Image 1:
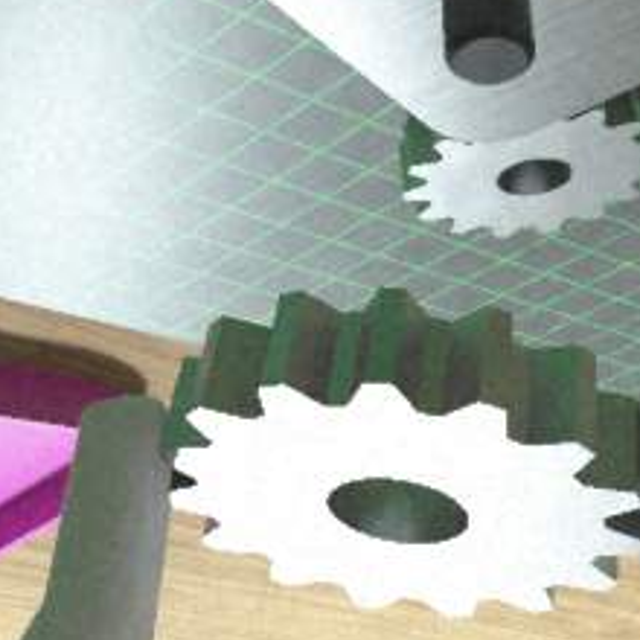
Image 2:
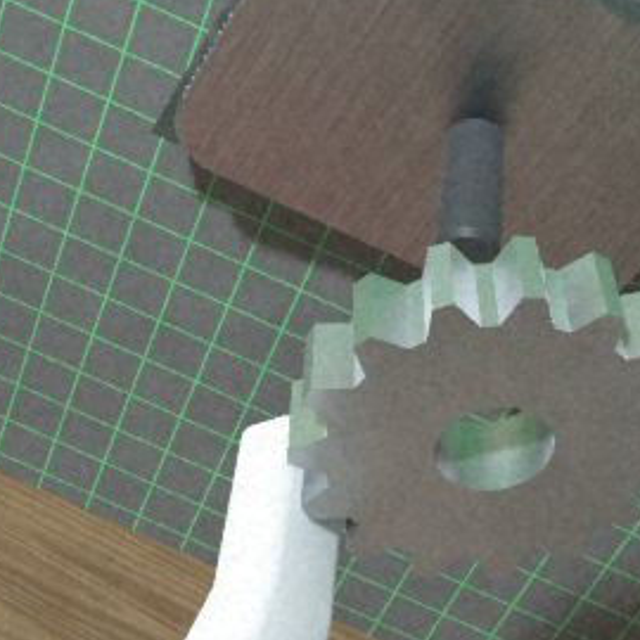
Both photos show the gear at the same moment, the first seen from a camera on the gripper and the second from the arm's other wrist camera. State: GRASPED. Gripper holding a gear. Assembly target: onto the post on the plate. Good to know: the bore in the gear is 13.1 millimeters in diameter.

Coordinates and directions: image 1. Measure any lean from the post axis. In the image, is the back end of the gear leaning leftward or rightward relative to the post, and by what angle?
Leftward, 8°
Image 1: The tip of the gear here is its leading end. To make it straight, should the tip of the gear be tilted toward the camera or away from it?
The tip should be tilted 2° toward the camera.
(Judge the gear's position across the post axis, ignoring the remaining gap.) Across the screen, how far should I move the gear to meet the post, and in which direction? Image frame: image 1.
9.7 mm to the right
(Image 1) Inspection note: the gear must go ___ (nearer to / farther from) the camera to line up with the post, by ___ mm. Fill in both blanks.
Nearer to, 11.2 mm
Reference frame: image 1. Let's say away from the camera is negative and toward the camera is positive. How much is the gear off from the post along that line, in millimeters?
-11.2 mm
